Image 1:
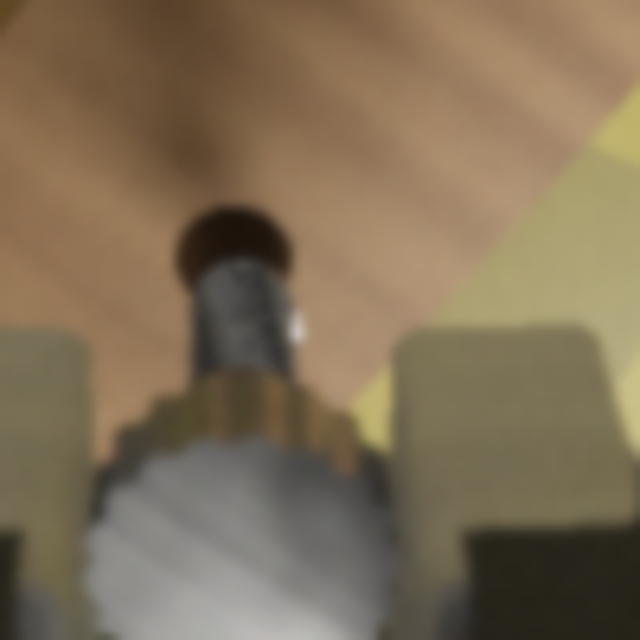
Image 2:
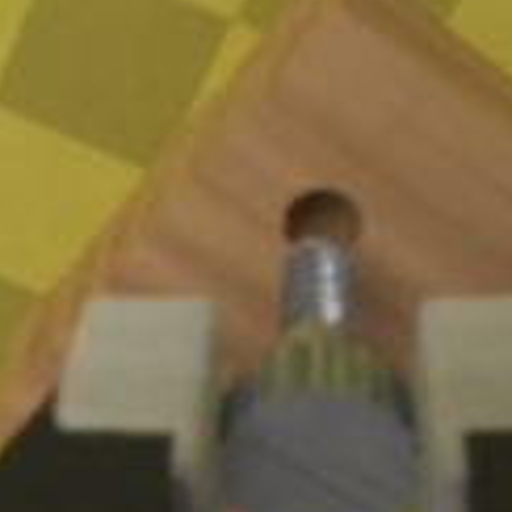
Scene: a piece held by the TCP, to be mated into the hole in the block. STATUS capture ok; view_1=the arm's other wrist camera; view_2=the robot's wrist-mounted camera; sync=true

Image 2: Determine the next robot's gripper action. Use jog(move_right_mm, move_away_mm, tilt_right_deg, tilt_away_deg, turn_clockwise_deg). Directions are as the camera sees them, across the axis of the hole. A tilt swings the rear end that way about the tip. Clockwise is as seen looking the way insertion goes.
jog(0.5, -0.3, 0, 0, 0)
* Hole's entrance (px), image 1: (233, 259)
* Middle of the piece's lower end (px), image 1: (242, 306)
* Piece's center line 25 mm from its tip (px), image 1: (243, 542)
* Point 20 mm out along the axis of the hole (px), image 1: (233, 422)
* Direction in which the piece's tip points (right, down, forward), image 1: [-0.01, -0.22, 0.98]
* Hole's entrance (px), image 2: (322, 223)
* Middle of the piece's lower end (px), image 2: (317, 266)
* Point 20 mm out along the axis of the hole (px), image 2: (323, 348)
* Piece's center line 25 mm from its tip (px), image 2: (317, 447)
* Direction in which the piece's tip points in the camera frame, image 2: [-0.01, -0.31, 0.95]
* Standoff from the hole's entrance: 7.0 mm
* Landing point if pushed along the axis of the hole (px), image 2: (317, 226)
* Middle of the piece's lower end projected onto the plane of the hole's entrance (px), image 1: (242, 255)
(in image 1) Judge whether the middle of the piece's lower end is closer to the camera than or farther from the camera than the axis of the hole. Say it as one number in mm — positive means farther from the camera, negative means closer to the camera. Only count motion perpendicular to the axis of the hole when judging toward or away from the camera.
-0.3
